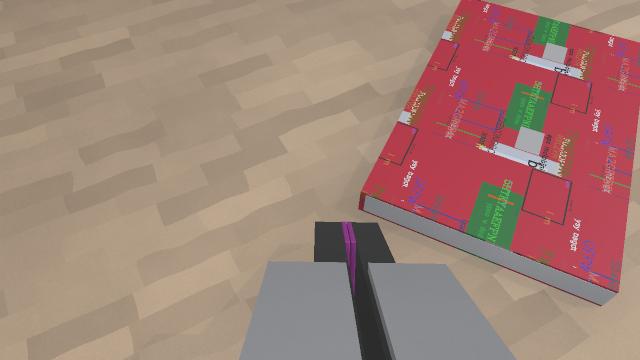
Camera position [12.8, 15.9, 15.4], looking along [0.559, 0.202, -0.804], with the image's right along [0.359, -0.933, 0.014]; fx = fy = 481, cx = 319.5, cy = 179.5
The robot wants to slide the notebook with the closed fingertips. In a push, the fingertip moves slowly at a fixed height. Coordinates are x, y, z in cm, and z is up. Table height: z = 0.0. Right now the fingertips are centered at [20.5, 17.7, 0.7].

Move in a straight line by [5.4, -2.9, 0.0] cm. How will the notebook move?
It slides along with almost no turn.

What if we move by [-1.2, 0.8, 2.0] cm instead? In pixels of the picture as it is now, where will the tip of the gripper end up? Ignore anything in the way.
[310, 244]
